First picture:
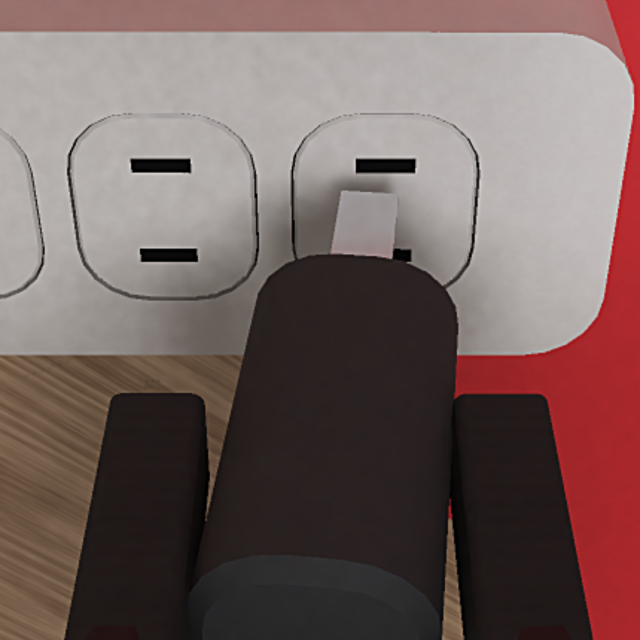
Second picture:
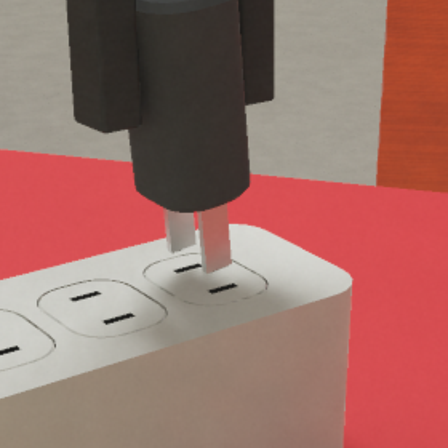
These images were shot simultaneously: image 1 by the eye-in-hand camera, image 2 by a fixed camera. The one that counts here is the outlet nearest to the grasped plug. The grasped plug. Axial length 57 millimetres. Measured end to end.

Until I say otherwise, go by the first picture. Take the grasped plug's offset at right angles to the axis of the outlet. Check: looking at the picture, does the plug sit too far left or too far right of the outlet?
Too far left
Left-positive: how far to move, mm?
-1.8 mm
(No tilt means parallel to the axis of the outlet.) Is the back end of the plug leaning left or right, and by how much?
Left, 6°
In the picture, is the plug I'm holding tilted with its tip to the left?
No
